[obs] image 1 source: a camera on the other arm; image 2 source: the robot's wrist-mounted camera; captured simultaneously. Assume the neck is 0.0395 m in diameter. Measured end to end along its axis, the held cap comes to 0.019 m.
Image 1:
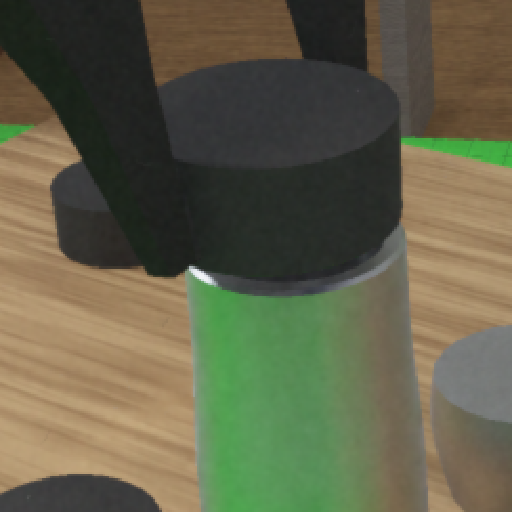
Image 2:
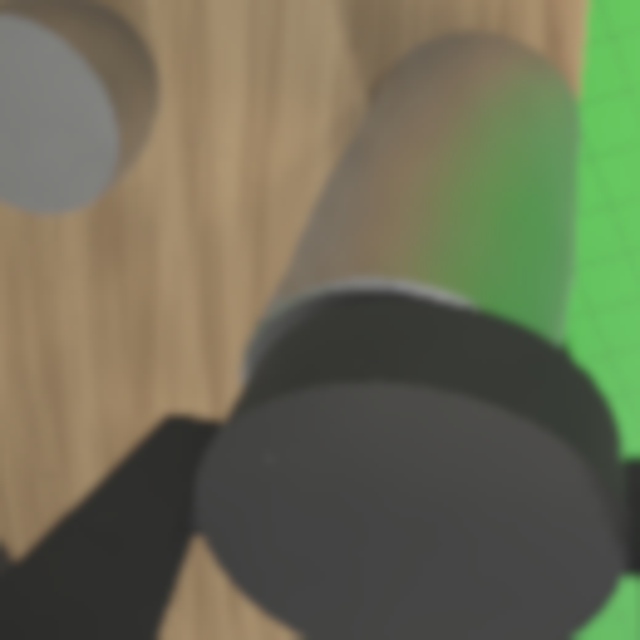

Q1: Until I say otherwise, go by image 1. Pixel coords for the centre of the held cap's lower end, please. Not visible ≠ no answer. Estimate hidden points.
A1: [271, 213]
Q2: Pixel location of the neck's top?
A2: [293, 238]
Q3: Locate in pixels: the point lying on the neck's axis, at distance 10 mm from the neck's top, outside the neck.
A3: [289, 186]
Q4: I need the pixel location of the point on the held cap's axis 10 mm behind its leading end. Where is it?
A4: [268, 160]
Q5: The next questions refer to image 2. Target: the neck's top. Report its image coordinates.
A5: [393, 408]
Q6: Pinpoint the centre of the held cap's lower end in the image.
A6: [428, 446]
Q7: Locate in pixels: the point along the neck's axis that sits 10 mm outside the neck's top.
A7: [379, 452]
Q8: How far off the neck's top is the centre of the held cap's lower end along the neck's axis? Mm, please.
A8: 7.2 mm
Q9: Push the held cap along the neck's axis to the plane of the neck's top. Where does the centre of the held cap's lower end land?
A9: [436, 414]
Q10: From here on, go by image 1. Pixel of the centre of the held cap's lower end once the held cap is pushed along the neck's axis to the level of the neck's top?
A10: [275, 250]
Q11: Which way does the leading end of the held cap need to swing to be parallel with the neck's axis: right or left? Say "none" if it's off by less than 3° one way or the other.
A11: none
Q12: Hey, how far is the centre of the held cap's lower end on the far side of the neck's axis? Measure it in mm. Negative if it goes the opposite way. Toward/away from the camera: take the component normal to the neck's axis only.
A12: -4.1
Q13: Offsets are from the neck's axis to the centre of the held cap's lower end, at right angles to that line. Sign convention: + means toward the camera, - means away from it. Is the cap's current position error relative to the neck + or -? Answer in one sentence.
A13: The error is +.
